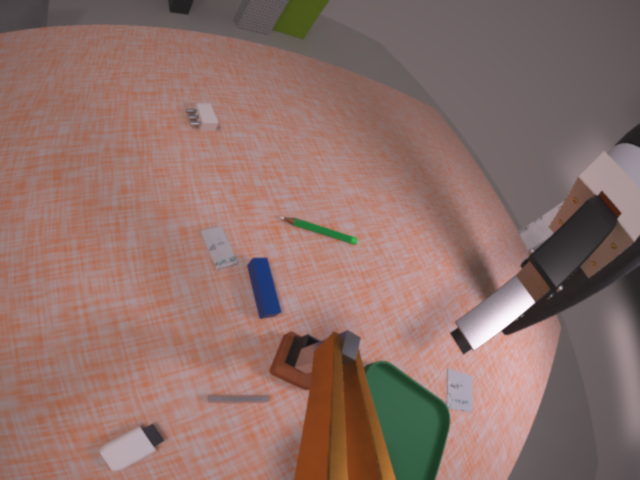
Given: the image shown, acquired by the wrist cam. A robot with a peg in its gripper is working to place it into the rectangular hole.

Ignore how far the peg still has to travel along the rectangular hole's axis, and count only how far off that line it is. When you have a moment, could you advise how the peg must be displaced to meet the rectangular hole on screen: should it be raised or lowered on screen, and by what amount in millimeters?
Raised, 6.0 mm

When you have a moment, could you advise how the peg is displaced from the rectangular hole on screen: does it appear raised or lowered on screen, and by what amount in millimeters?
Lowered, 6.0 mm

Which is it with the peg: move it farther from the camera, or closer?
Move it farther from the camera, 11.7 mm.

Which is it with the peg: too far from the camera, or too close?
Too close to the camera, 11.7 mm.

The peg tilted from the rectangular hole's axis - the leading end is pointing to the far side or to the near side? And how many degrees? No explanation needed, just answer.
0°

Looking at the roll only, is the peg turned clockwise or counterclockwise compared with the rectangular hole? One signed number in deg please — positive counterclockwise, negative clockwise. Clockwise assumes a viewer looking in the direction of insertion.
0
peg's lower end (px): (303, 361)
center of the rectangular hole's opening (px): (311, 350)
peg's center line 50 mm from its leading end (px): (344, 347)
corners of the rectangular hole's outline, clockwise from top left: (308, 336), (321, 343), (315, 363), (301, 356)
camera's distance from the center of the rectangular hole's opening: 22.3 cm
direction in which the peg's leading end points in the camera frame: [-0.51, 0.47, 0.72]
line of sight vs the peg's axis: 30°
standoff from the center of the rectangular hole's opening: 3.2 mm
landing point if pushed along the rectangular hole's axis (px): (301, 361)
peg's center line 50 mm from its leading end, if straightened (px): (344, 347)
